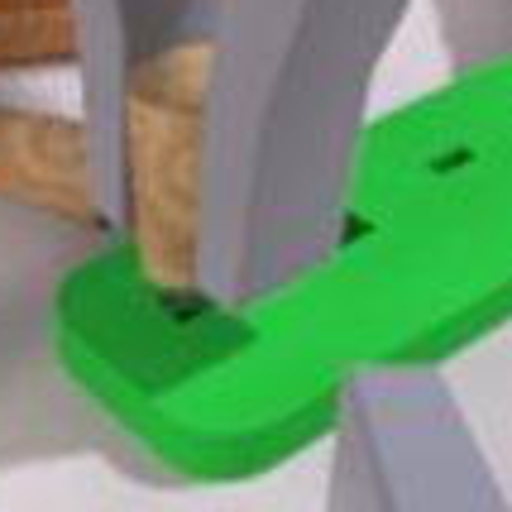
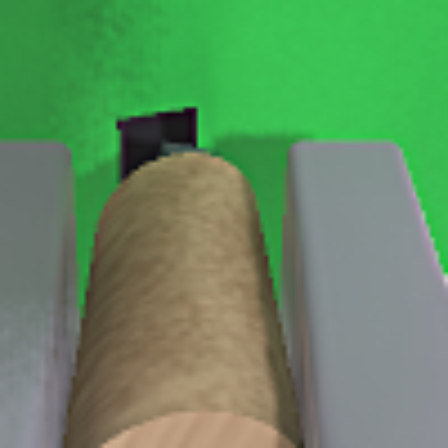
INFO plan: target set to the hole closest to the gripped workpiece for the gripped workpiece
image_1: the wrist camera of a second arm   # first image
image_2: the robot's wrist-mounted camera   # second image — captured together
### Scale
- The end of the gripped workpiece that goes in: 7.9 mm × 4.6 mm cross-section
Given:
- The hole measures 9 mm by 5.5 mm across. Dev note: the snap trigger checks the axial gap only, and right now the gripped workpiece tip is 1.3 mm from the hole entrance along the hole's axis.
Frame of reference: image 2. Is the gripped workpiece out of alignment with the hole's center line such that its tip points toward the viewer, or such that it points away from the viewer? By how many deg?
0 degrees

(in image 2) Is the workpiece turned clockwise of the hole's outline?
Yes.

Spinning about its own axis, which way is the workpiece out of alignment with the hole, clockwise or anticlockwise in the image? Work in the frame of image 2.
It's out clockwise.

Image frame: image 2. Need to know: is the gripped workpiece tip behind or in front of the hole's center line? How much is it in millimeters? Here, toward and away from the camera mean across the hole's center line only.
1 mm behind

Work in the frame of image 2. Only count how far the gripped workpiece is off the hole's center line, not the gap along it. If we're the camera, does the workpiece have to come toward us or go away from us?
toward us
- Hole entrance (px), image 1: (192, 298)
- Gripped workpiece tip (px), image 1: (193, 299)
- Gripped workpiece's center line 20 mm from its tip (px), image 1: (198, 185)
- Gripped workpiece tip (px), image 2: (175, 178)
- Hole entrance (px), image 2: (157, 158)
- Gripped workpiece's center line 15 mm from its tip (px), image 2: (177, 299)
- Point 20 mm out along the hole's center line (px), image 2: (155, 322)
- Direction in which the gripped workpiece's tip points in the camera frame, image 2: [-0.01, -0.56, 0.83]
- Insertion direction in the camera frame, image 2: [0.00, -0.55, 0.83]
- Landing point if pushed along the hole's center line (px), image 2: (175, 168)
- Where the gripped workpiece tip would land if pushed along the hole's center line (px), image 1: (193, 306)

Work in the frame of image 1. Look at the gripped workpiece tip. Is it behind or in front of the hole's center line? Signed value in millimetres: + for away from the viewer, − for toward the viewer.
-2

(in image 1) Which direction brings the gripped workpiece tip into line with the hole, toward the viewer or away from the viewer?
Away
